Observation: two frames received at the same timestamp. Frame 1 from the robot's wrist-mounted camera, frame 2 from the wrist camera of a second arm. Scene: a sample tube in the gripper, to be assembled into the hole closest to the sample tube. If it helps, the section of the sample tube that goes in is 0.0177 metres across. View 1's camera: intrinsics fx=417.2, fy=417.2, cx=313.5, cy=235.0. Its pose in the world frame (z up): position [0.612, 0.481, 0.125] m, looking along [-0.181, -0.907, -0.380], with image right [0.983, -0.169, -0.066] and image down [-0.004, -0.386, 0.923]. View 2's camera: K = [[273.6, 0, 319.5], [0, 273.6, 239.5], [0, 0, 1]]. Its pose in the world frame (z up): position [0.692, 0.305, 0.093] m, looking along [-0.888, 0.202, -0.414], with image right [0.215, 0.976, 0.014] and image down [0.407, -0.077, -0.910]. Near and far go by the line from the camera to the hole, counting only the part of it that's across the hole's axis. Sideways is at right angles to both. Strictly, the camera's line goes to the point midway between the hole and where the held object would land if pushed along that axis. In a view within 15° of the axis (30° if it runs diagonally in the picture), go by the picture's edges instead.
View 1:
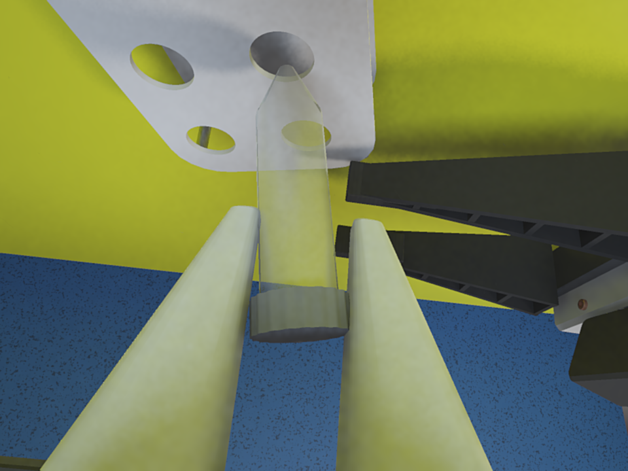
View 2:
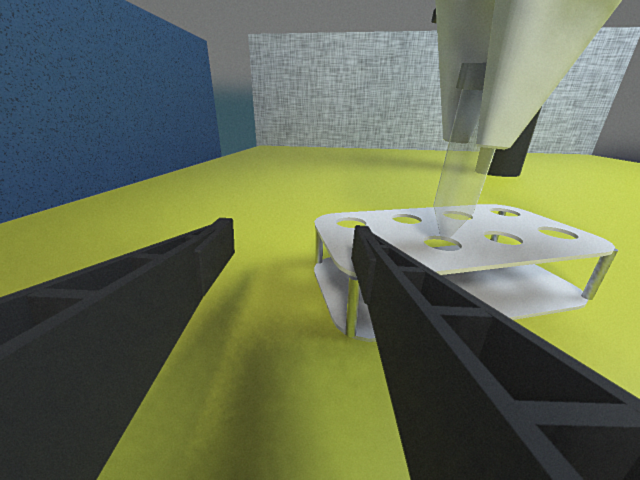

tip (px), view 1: (286, 70)
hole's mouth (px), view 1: (281, 58)
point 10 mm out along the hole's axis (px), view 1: (278, 86)
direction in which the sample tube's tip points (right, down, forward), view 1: [-0.07, -0.93, 0.37]
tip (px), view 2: (444, 236)
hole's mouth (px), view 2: (442, 242)
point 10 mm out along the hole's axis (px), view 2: (446, 224)
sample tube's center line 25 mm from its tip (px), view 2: (458, 189)
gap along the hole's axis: 4.1 mm
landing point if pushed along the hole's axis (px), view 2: (443, 244)
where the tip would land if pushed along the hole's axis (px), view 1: (287, 59)
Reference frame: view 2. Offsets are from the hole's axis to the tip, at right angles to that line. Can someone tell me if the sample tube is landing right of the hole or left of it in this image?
It's landing right of it.
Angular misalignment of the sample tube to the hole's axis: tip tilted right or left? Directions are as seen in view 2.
left
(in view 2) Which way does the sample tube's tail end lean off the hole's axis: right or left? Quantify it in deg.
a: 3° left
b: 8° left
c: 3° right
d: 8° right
c
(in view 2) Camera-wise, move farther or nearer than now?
Farther
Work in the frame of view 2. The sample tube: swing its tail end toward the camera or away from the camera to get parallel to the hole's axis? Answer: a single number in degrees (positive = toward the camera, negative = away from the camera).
-7
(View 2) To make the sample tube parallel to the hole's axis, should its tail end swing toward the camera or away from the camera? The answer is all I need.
away
